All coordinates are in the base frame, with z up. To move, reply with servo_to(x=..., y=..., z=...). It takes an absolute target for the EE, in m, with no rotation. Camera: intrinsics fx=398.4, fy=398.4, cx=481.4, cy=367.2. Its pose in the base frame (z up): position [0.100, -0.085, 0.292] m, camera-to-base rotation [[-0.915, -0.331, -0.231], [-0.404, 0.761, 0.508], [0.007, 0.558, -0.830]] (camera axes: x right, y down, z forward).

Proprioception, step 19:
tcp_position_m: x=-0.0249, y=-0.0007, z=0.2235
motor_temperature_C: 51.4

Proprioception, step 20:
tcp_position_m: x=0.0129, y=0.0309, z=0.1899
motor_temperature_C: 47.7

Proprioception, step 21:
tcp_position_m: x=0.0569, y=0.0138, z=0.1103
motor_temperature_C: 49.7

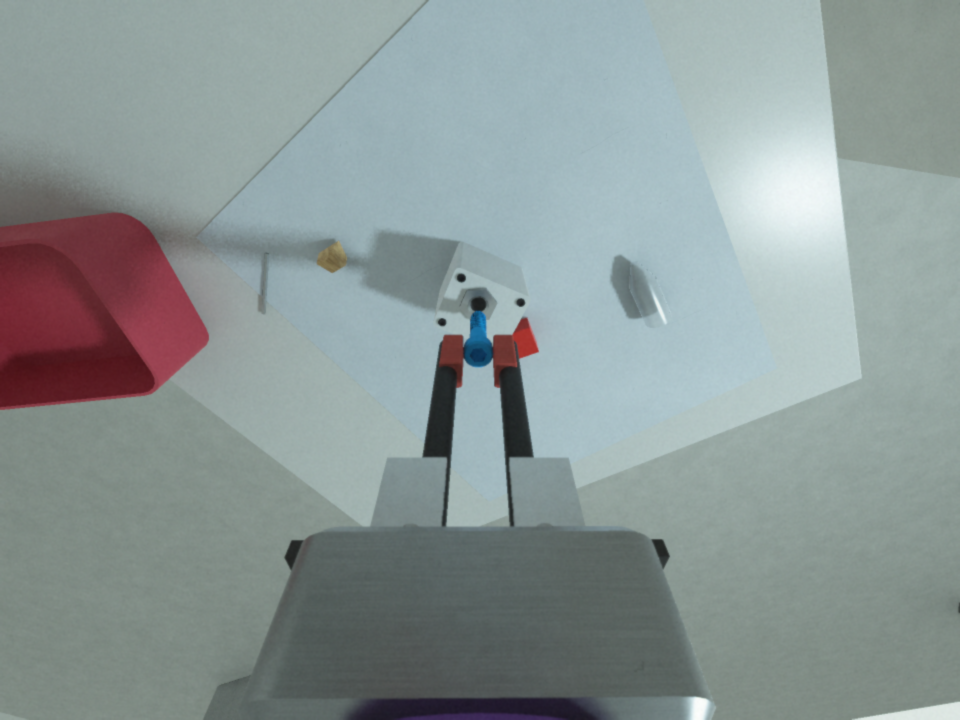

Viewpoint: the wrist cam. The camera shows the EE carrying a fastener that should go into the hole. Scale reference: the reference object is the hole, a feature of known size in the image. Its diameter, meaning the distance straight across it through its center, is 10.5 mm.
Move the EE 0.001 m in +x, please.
servo_to(x=0.0579, y=0.0138, z=0.1103)
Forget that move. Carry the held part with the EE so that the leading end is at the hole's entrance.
servo_to(x=0.0584, y=0.0103, z=0.1005)
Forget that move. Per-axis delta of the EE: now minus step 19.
x=0.0818, y=0.0145, z=-0.1132
